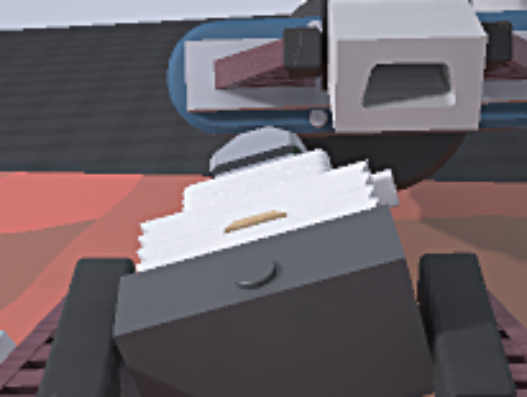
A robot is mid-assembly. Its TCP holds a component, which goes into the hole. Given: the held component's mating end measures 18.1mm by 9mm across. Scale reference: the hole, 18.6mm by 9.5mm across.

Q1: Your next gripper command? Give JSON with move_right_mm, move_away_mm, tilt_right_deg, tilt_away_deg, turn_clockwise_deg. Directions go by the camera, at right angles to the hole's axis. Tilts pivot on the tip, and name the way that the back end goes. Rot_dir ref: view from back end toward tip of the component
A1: {"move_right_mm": 29.0, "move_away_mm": 6.3, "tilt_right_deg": -3, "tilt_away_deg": 1, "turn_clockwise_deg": 15}
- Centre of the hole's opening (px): (409, 85)
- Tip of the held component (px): (257, 140)
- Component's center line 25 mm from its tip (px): (265, 214)
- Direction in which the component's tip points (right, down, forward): [-0.07, -0.50, 0.86]
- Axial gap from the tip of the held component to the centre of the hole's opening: 24 mm
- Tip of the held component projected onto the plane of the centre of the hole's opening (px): (256, 81)
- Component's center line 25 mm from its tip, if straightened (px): (257, 217)
